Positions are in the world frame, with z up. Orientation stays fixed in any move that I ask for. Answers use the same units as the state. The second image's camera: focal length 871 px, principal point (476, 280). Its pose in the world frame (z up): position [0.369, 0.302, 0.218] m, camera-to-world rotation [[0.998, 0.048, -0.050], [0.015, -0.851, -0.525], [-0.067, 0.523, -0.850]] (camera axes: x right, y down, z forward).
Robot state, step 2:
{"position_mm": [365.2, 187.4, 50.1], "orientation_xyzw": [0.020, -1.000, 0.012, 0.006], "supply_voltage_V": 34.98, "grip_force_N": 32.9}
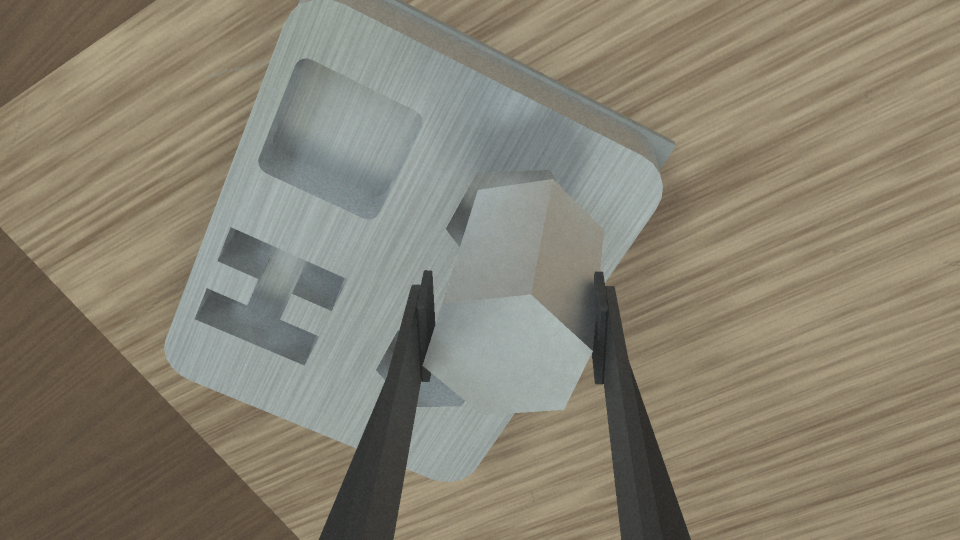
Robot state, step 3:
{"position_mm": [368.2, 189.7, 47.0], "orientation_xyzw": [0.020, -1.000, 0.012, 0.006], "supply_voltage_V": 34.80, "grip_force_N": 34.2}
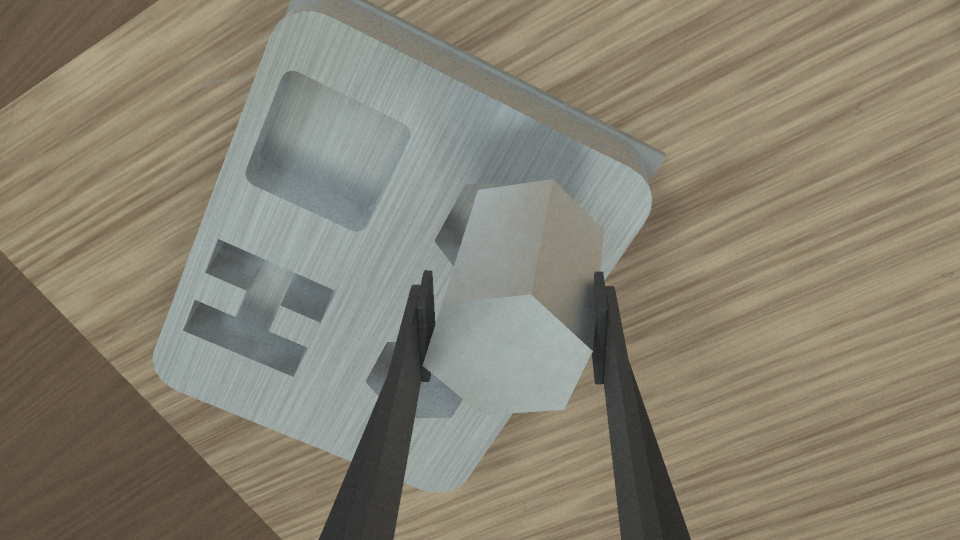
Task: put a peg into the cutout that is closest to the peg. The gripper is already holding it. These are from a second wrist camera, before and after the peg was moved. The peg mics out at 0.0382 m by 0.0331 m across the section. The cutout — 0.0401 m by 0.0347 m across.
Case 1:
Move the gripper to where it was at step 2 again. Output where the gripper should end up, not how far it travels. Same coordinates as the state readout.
[365.2, 187.4, 50.1]
